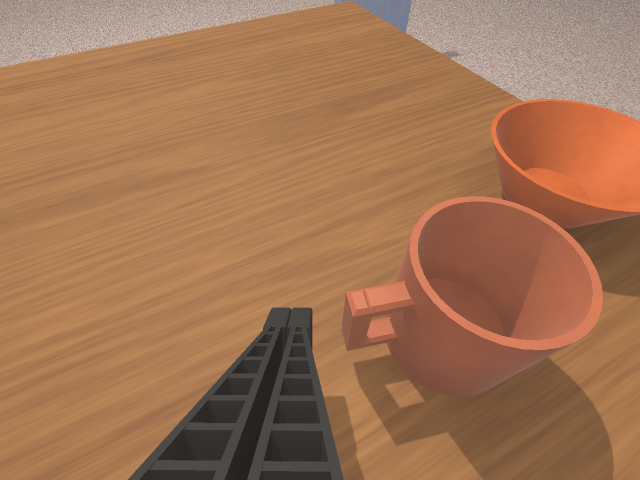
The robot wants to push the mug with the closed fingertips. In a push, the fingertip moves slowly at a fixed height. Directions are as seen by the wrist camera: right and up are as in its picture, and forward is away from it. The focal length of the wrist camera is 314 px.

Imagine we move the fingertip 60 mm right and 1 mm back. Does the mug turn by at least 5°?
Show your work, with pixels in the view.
The push goes from [292, 327] to [413, 327].
In the view, it goes mostly right.
The center of mass is at [452, 308]. Projected to the push's height, it's at [457, 302].
The push's line passes below the center of mass.
Pushing right, below the center of mass, turns it counterclockwise.
Answer: Yes
